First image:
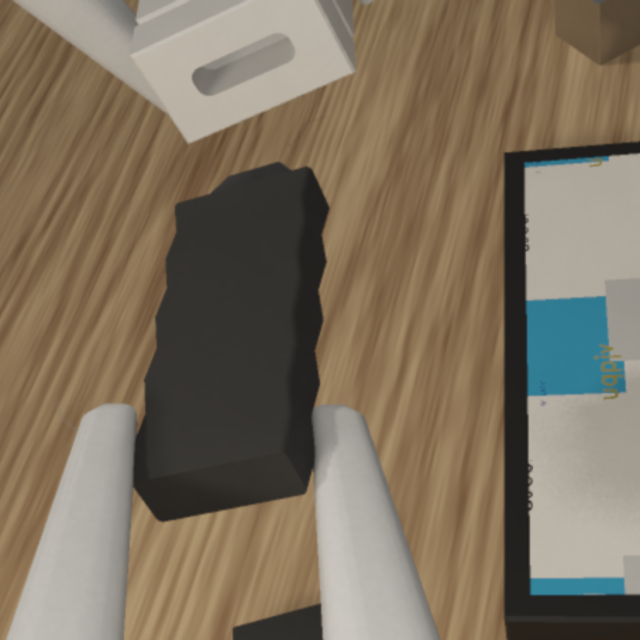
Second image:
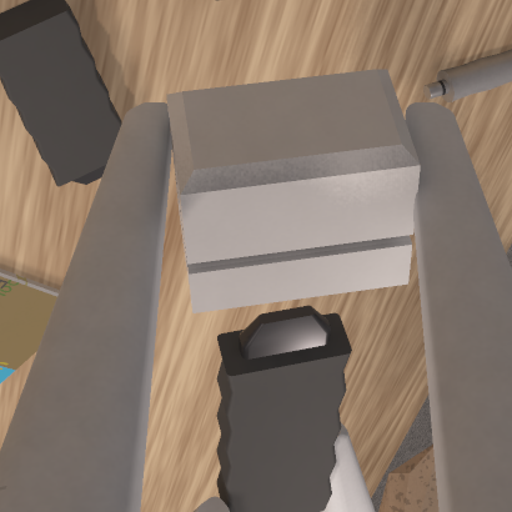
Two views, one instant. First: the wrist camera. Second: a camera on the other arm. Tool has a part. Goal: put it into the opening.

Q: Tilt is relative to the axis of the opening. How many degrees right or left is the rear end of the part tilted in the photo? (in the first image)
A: 3° left.

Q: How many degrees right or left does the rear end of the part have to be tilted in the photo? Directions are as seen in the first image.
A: 3° right.

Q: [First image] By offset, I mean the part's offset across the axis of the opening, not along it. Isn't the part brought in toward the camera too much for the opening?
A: No

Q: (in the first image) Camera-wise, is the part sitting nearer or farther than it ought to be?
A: farther

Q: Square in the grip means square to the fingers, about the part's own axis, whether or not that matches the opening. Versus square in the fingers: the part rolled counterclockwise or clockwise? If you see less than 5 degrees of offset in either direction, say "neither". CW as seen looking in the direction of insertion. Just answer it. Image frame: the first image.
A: Counterclockwise

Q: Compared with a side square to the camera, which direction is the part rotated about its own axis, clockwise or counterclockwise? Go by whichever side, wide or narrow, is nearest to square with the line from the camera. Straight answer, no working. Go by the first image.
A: Counterclockwise

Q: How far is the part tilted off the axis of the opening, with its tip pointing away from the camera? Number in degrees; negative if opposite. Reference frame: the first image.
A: -2

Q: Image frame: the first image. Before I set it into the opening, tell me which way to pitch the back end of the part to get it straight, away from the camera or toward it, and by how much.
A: Toward the camera by 2°

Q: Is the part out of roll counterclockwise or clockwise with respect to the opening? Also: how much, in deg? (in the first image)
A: Clockwise, 5 degrees

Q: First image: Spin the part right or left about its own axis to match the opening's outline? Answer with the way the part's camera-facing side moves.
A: Left
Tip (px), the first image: (255, 174)
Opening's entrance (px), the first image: (243, 65)
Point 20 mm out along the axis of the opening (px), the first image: (238, 146)
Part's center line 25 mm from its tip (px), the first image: (241, 300)
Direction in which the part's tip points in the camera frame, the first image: [0.08, -0.74, 0.67]
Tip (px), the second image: (286, 314)
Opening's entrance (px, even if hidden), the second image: (290, 249)
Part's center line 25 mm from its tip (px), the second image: (279, 409)
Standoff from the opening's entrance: 20.3 mm
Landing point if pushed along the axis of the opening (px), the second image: (285, 222)
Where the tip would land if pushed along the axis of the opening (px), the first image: (259, 90)
